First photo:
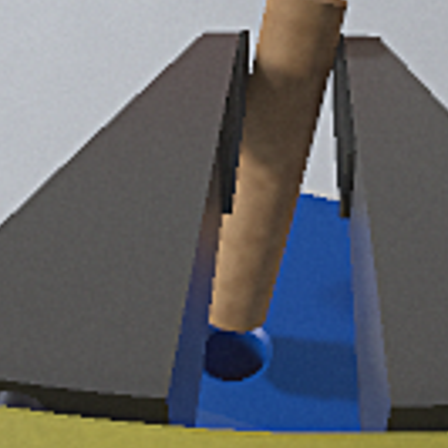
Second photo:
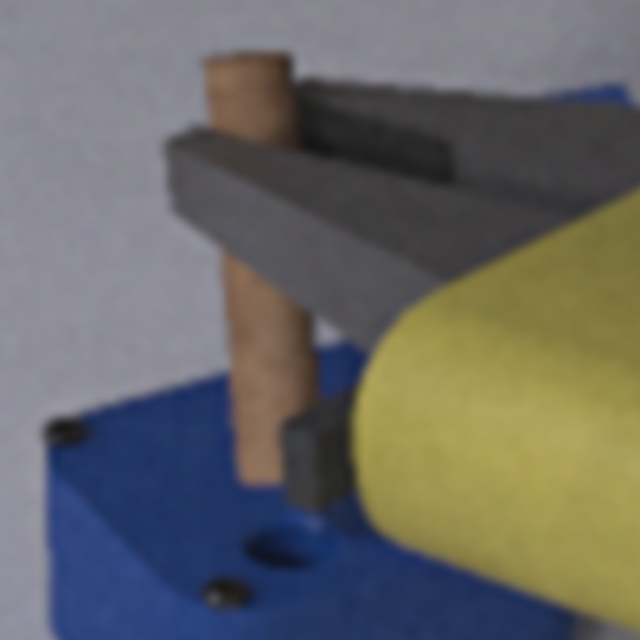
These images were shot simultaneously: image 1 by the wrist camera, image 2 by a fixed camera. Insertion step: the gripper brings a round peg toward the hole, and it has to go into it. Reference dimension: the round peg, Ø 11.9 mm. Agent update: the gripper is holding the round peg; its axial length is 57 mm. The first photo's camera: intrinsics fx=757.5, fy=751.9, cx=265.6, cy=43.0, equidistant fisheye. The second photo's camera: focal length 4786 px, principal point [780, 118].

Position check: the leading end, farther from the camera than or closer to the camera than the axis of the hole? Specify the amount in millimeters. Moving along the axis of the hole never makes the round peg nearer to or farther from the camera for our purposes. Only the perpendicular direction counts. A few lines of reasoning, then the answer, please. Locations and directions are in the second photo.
The second photo: leading end at [283, 475], hole at [292, 541]
The first photo: leading end at [232, 311], hole at [232, 350]
Let g be the gap along the axis, d the offset away from the second photo's camera, and s the offset to the right in the second photo
s ≈ -1.1 mm
In the second photo it looks 8.9 mm out along the axis: 0.85 g + 0.53 d = 8.9
In the first photo it looks 0.2 mm across the axis (right is positive): 0.78 d + 0.62 s = 0.2
Solving: g = 9.8 mm, d = 1.1 mm
So: Farther, 1.1 mm
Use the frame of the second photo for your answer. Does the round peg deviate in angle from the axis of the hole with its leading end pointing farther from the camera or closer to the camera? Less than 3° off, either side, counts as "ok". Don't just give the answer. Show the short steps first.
If it were straight, the round peg would be seen about 59° from end-on
It's seen about 80° from end-on
Its top leans 80 - 59 = 21° farther from the camera, so its leading end points closer to the camera
So: Closer
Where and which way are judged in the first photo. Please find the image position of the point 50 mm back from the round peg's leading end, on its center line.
[298, 38]
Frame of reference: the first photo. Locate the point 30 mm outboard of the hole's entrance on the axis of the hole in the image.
[227, 239]
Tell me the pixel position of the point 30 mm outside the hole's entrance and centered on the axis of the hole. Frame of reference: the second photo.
[291, 348]
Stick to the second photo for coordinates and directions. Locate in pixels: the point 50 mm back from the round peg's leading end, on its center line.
[251, 107]
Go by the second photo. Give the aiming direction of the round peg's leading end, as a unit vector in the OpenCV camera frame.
[0.07, 0.99, 0.11]
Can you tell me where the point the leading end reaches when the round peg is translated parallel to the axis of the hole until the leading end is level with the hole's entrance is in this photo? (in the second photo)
[284, 537]
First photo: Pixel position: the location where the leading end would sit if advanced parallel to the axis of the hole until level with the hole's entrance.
[233, 343]
